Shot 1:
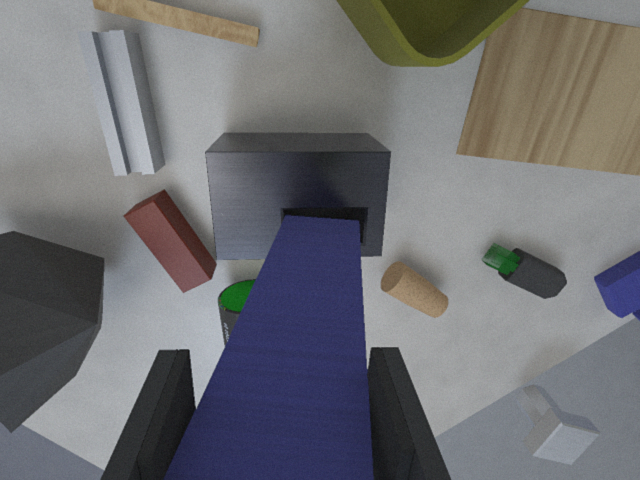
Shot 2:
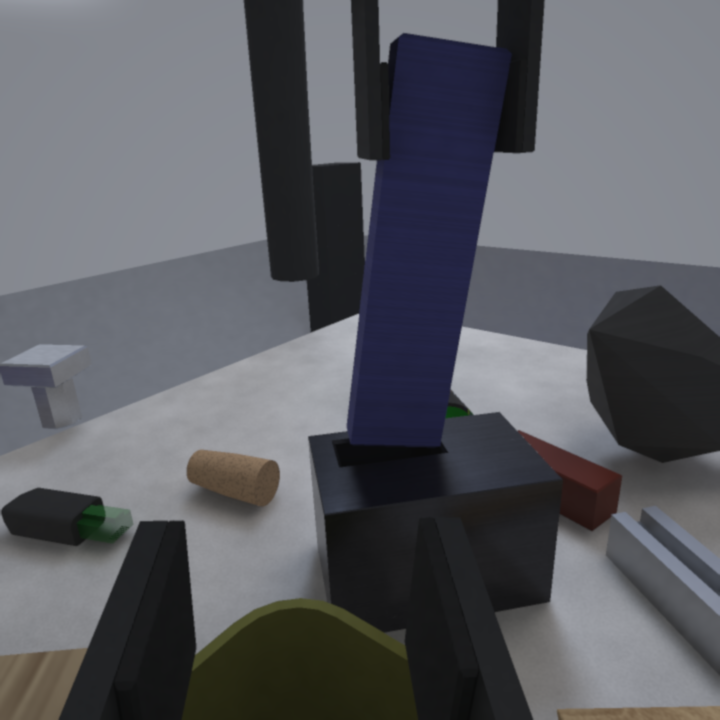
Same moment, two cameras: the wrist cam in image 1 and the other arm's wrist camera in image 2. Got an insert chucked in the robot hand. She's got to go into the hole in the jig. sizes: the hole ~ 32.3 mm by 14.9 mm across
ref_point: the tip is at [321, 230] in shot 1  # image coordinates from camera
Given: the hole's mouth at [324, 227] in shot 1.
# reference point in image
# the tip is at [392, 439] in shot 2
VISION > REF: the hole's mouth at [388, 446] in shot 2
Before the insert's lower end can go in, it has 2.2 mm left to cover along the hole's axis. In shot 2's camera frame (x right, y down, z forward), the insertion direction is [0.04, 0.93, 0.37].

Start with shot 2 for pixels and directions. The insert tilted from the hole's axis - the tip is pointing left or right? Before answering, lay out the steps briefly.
Tip at [392, 439]
50 mm back along its center line: [414, 286]
If it were straight, that would be at [388, 285]
The difference has a component of 26.6 px right
At about 3.51 px/mm, that's 26.6 / 3.51 = 7.6 mm
Its tail end leans asin(7.6 / 50) = 9° that way, so its tip points left
Answer: left
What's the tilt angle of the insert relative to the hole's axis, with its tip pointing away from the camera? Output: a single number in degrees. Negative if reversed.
-1
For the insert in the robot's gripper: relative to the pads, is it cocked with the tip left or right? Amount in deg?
9° left
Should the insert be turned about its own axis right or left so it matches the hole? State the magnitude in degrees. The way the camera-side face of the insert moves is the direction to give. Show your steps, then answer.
Across its tip, its midline runs from [351, 438] to [431, 440]
Matched to the hole, that would run from [352, 439] to [430, 439]
So it's rolled about 2° left
Answer: 2° right
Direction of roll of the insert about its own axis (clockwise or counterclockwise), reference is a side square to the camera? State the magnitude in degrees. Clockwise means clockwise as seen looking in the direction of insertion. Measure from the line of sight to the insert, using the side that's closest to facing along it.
15° counterclockwise
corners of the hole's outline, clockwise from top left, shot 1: [283, 210], [365, 209], [363, 243], [284, 245]
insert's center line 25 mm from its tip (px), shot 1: [316, 258]
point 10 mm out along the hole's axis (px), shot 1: [326, 237]
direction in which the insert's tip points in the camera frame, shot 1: [0.07, -0.40, 0.92]
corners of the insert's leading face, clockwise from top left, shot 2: [350, 432], [428, 434], [434, 447], [353, 445]
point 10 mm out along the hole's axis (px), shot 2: [387, 418]
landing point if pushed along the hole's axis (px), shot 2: [392, 445]
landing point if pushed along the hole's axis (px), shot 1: [321, 227]
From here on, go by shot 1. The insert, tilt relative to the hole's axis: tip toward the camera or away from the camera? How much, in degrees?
3° away
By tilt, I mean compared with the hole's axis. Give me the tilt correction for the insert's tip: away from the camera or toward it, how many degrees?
Toward the camera, 3°
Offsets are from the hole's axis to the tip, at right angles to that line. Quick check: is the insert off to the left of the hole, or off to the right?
It's off to the left.
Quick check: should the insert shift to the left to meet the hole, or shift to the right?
It should shift to the right.
